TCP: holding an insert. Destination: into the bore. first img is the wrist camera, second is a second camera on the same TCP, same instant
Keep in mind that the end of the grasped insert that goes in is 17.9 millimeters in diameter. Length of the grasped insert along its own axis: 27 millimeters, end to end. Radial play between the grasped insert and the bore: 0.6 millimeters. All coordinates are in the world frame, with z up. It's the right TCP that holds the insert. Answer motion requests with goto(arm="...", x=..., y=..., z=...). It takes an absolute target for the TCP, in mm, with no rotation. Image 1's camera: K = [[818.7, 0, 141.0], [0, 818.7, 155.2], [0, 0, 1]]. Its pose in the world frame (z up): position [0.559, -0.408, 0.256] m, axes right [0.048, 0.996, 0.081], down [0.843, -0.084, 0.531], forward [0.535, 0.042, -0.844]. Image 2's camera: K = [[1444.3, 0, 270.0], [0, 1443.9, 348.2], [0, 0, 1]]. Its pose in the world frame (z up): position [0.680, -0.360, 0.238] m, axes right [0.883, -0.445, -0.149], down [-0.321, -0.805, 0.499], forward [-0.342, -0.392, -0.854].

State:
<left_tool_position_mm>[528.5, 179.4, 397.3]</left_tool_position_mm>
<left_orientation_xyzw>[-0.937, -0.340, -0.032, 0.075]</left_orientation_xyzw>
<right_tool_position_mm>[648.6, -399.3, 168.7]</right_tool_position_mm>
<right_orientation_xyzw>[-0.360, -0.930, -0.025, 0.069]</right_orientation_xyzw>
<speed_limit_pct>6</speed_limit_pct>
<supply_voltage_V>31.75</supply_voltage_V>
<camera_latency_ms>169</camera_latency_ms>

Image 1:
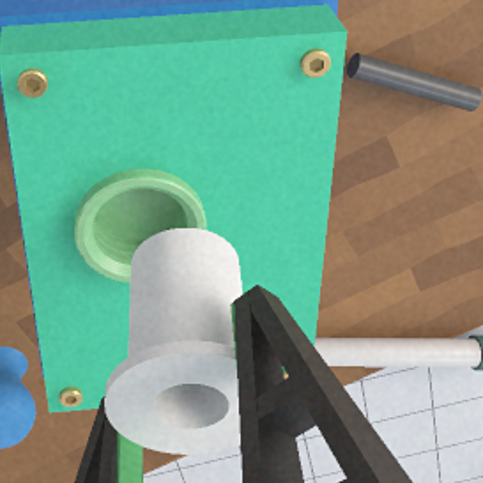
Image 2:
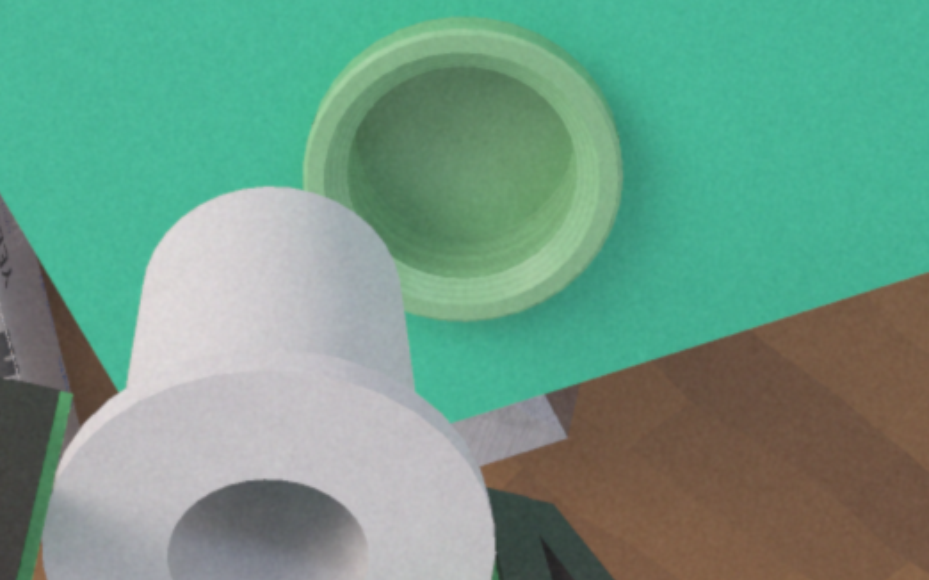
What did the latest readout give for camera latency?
169 ms
